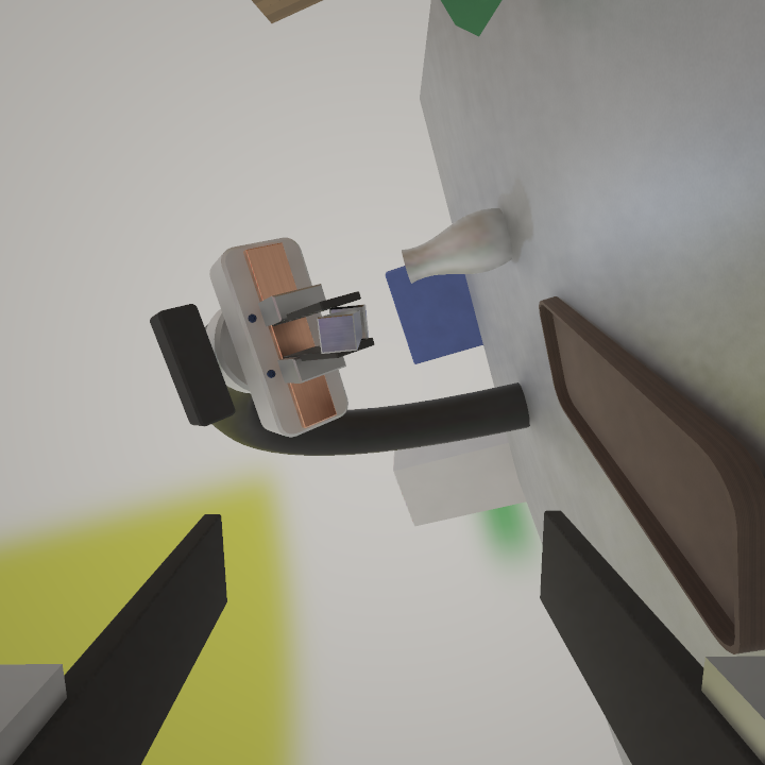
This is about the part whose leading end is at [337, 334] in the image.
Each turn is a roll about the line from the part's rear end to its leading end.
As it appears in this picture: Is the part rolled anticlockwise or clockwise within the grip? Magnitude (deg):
Clockwise, 11 degrees
